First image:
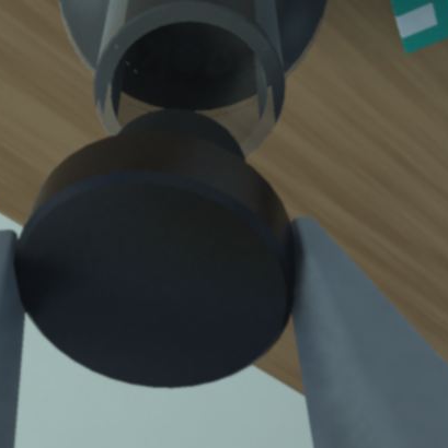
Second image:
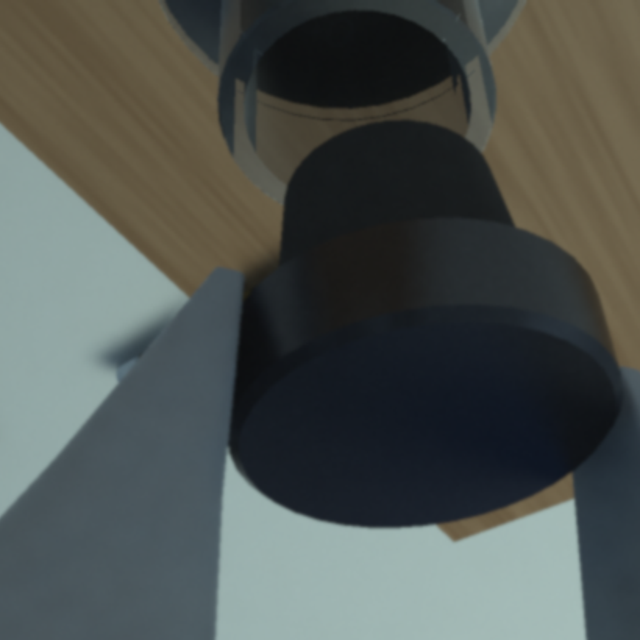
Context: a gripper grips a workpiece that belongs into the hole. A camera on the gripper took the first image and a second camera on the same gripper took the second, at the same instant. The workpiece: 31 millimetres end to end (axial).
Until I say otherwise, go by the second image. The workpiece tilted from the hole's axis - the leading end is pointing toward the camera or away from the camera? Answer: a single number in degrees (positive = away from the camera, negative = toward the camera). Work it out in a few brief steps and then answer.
Leading end at (389, 203)
30 mm back along its center line: (427, 433)
If it were straight, that would be at (411, 416)
The difference has a component of 19.7 px away from the camera
At about 6.54 px/mm, that's 19.7 / 6.54 = 3.0 mm
Its back end leans asin(3.0 / 30) = 6° that way, so its leading end points toward the camera
=> -6
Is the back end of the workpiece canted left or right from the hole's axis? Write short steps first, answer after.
Leading end at (389, 203)
30 mm back along its center line: (427, 433)
If it were straight, that would be at (411, 416)
The difference has a component of 15.0 px right
At about 10.61 px/mm, that's 15.0 / 10.61 = 1.4 mm
Its back end leans asin(1.4 / 30) = 3° that way, so its leading end points left
=> Right
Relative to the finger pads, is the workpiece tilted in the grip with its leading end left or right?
Left
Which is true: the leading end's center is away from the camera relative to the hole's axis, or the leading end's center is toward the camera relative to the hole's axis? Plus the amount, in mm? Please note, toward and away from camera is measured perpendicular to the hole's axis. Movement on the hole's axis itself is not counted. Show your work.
The second image: leading end at (389, 203), hole at (358, 116)
The first image: leading end at (175, 174), hole at (188, 97)
Let g be the gap along the axis, d the offset away from the second image's camera, and s the offset to the right in the second image
s ≈ 2.6 mm
In the second image it looks 9.3 mm out along the axis: 0.58 g + 0.81 d - 0.01 s = 9.3
In the first image it looks 12.0 mm out along the axis: 0.51 g - 0.79 d + 0.35 s = 12.0
Solving: g = 18.8 mm, d = -1.9 mm
=> 1.9 mm toward
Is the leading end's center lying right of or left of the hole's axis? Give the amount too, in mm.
2.6 mm right
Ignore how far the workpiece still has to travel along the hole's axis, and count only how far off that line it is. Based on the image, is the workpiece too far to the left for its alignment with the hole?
No
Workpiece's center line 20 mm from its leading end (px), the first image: (160, 248)
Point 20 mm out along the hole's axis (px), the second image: (367, 227)
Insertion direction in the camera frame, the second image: [-0.08, -0.81, 0.58]
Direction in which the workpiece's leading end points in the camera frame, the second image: [-0.13, -0.86, 0.50]
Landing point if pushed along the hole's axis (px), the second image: (378, 99)
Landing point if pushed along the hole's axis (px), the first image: (179, 111)
